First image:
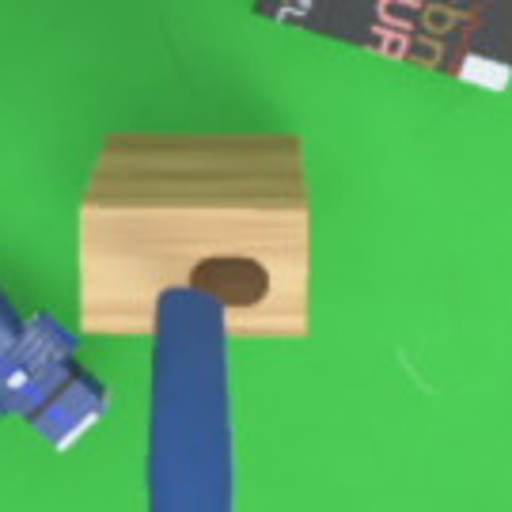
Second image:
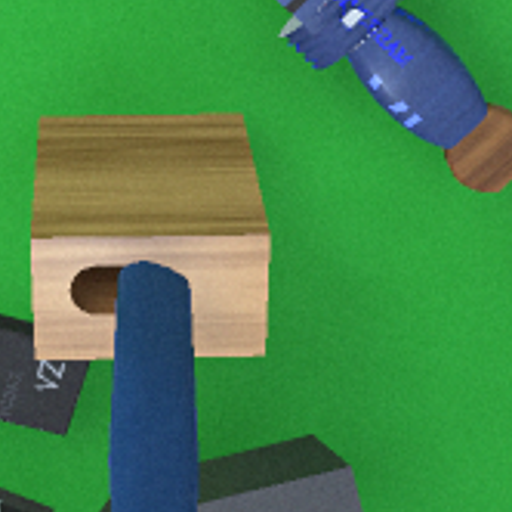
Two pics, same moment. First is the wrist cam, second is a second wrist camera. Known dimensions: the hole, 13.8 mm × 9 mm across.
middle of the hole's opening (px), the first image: [228, 282]
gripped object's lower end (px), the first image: [189, 299]
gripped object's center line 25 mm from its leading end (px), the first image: [189, 367]
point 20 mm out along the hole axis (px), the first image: [227, 326]
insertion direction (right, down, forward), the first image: [0.04, -0.32, 0.95]
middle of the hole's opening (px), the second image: [112, 290]
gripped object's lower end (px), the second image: [154, 275]
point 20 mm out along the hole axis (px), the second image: [114, 356]
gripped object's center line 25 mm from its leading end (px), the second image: [154, 349]
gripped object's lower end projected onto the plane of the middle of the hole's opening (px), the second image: [153, 273]
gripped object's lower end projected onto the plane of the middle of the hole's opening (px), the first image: [189, 298]

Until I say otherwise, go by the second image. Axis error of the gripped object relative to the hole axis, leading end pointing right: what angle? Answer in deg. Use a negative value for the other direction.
2

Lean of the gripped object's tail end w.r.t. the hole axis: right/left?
left

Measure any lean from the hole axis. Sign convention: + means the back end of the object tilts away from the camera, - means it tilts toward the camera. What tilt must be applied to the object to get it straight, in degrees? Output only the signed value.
+4

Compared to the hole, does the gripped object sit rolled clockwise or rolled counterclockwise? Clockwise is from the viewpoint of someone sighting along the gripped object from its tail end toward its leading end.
clockwise

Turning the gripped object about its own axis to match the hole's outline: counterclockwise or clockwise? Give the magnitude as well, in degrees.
19° counterclockwise

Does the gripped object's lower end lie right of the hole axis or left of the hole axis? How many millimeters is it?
6.7 mm right

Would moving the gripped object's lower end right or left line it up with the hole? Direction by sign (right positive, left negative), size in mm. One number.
-6.7

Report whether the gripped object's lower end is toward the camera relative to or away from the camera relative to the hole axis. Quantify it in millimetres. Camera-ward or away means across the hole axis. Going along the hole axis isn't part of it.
2.7 mm toward

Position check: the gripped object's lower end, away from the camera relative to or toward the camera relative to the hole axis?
toward

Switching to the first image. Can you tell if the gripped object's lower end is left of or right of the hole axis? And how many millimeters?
6.4 mm left

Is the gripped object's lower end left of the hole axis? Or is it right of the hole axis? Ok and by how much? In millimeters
6.4 mm left
